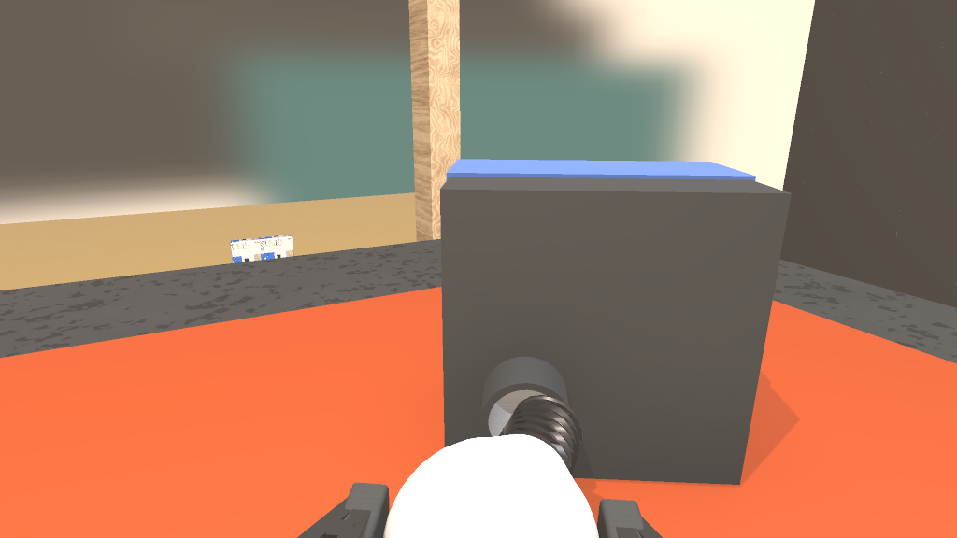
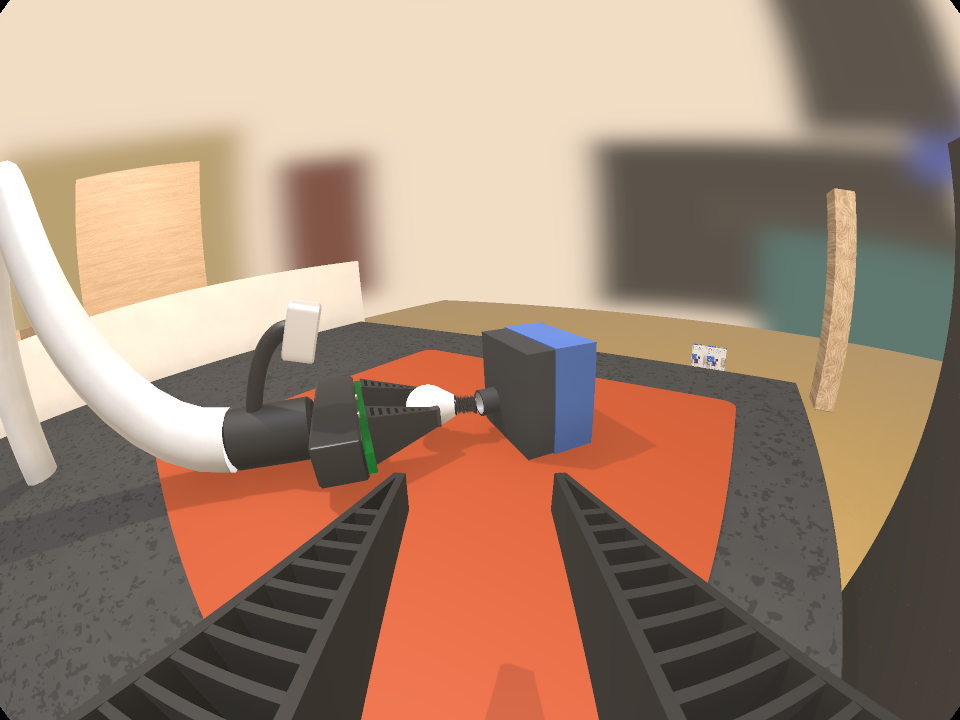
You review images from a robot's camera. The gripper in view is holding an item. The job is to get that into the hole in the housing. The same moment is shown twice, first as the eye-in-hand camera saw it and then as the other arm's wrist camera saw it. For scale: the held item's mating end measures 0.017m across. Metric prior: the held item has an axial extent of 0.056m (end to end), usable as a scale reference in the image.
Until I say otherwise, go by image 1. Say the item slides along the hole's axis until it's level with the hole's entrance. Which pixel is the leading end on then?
[546, 415]
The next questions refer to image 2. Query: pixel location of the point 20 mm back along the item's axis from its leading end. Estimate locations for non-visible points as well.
[451, 405]
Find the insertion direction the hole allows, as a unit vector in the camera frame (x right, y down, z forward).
[0.93, -0.16, 0.33]
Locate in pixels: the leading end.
[476, 403]
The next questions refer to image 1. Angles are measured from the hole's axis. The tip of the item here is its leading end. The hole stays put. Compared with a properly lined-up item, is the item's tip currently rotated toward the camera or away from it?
The tip is rotated 2° away from the camera.
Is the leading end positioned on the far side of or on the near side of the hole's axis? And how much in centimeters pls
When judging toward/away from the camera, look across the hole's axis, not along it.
Near side, 0.2 cm
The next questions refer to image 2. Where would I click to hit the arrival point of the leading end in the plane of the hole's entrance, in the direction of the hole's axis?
[481, 402]
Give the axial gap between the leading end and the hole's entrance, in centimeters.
0.4 cm
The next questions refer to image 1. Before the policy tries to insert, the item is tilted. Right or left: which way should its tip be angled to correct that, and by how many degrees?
Left, 18 degrees
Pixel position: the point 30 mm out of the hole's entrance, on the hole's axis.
[529, 516]
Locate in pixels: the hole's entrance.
[525, 423]
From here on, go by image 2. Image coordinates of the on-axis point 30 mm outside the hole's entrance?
[443, 410]
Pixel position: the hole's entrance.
[479, 403]
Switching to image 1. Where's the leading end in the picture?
[547, 426]
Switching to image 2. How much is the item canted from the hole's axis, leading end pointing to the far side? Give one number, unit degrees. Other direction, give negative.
-16
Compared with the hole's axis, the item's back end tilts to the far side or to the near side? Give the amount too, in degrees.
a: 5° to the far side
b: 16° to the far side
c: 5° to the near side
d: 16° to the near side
b
